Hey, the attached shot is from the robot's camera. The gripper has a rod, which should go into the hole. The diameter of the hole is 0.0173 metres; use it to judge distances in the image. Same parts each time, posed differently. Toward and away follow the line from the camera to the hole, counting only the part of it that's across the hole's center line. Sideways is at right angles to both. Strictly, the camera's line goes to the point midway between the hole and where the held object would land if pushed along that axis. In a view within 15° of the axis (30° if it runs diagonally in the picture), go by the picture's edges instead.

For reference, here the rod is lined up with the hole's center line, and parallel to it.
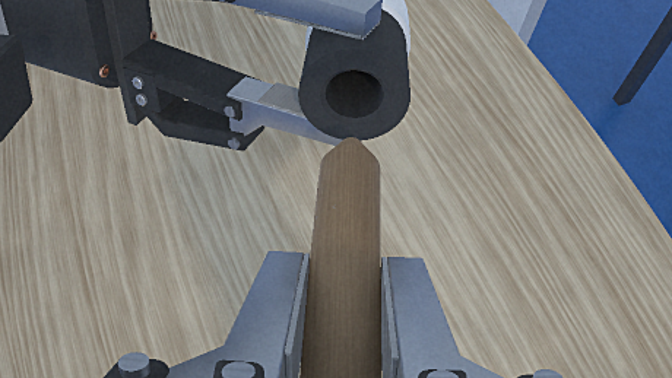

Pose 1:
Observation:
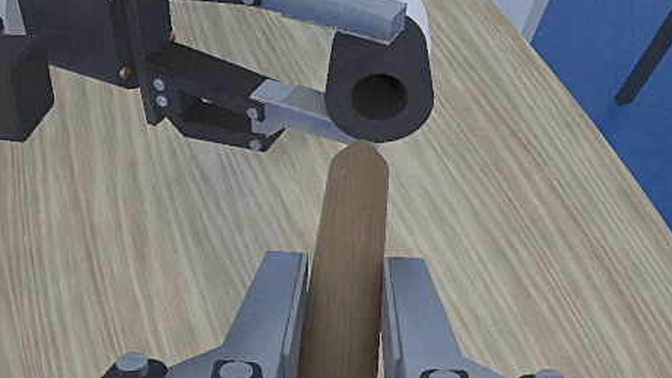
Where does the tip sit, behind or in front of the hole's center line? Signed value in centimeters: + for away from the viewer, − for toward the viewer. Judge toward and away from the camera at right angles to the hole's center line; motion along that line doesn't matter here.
-0.23
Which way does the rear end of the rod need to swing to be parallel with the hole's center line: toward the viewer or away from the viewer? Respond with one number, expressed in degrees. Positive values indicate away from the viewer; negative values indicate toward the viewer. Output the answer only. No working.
1
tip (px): (361, 147)
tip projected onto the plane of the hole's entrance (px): (363, 94)
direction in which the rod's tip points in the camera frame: [0.03, -0.73, 0.68]

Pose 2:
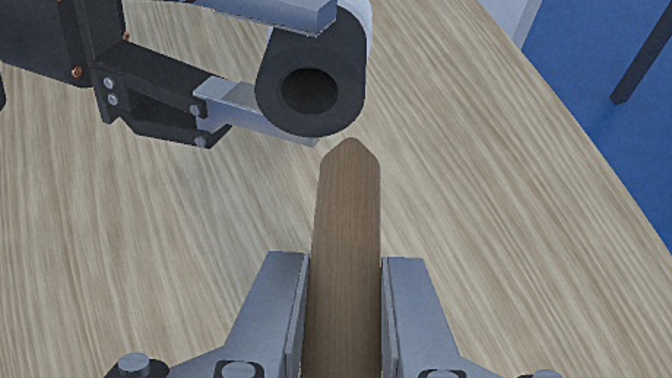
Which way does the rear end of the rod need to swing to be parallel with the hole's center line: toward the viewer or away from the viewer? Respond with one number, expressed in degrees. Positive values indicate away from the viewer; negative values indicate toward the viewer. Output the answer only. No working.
0
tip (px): (351, 146)
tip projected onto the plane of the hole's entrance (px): (354, 95)
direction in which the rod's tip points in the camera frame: [-0.02, -0.74, 0.67]

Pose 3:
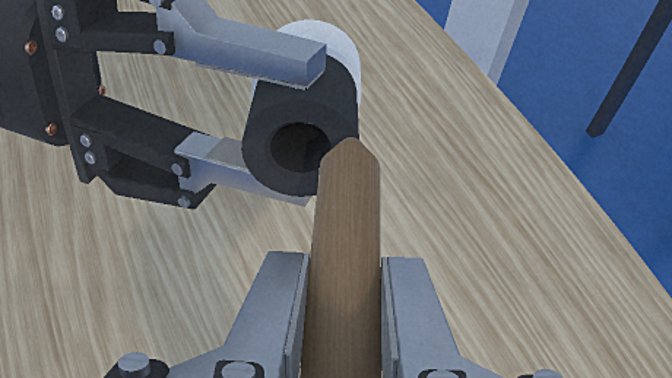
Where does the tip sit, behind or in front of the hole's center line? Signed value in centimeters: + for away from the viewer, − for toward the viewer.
-0.66
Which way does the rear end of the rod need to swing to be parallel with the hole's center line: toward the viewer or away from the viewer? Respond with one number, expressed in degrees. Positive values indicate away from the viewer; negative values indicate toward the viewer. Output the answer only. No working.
-5
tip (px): (351, 146)
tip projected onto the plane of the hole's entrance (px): (350, 133)
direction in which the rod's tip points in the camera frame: [-0.02, -0.74, 0.67]

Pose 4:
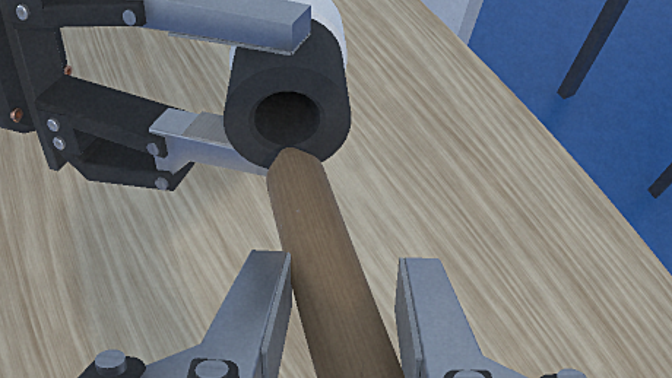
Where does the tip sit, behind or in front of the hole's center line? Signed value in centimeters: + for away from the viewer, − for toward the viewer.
0.96
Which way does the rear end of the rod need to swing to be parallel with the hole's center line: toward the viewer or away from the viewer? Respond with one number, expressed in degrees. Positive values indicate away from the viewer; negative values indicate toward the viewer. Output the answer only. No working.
3
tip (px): (289, 156)
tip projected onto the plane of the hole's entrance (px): (288, 151)
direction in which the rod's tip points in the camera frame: [-0.32, -0.67, 0.67]

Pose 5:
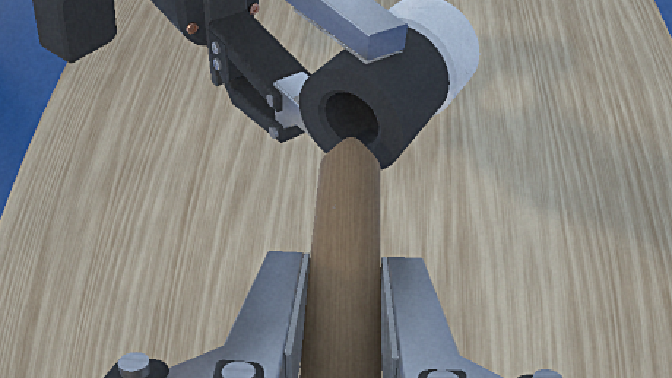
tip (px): (351, 146)
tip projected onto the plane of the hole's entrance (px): (364, 132)
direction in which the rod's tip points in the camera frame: [-0.02, -0.74, 0.67]
